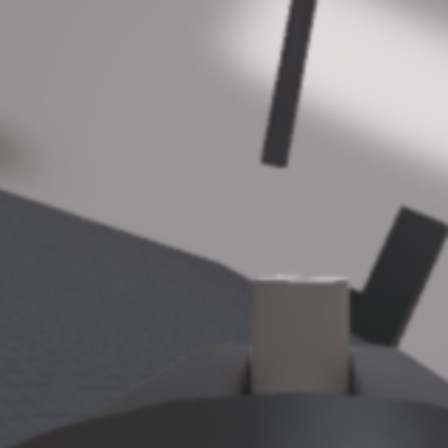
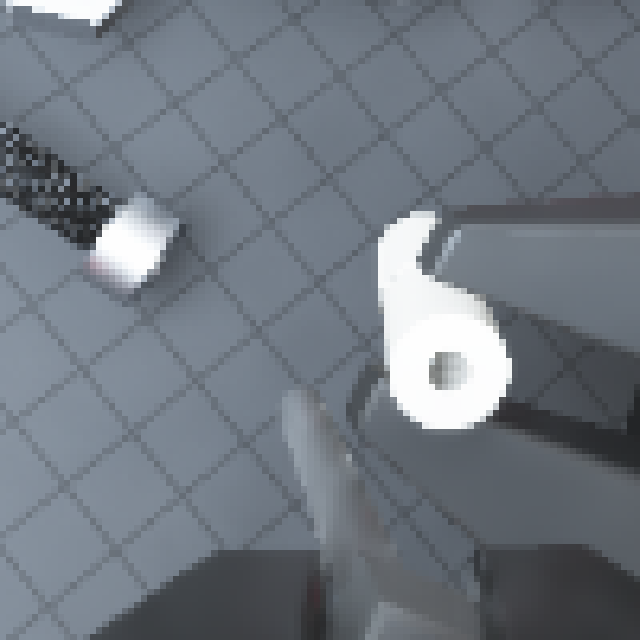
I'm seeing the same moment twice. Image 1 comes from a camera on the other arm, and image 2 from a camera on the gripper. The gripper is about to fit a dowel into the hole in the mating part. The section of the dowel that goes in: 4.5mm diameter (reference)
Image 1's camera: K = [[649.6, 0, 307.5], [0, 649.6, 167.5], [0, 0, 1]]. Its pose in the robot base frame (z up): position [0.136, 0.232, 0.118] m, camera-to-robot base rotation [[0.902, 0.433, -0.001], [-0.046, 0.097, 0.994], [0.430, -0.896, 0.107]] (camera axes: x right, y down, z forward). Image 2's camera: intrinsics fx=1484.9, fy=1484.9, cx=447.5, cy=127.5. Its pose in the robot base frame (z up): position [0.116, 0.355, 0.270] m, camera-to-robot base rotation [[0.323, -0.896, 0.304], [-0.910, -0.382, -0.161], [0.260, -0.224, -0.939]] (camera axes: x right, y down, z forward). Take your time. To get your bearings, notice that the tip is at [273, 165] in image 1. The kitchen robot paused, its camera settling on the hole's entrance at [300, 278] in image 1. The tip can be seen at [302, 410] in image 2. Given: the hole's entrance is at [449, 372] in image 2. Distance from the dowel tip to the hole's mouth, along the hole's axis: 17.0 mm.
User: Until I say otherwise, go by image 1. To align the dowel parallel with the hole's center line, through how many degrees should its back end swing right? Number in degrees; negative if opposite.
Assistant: -9
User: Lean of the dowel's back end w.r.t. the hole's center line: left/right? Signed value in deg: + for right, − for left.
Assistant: 9
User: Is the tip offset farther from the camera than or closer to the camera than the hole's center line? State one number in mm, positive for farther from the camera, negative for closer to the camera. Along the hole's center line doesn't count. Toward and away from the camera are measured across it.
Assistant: 15.0
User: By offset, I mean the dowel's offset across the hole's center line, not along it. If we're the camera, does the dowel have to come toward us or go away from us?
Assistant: toward us
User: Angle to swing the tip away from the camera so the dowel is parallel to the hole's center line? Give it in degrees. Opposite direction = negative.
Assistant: -3
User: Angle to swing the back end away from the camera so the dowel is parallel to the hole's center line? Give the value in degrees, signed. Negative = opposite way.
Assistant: 3
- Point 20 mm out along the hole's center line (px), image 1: [302, 130]
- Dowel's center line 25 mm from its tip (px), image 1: [301, 14]
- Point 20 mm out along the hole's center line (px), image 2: [465, 440]
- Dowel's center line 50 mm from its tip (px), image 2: [371, 583]
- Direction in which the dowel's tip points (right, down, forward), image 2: [-0.18, -0.03, 0.98]
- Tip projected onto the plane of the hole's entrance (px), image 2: [305, 354]
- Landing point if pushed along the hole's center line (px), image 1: [271, 273]
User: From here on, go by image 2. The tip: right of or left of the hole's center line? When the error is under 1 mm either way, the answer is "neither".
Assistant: Left
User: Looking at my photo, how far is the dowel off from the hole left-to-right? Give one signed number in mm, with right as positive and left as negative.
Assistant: -15.2 mm
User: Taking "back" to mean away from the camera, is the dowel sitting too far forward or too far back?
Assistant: too far forward
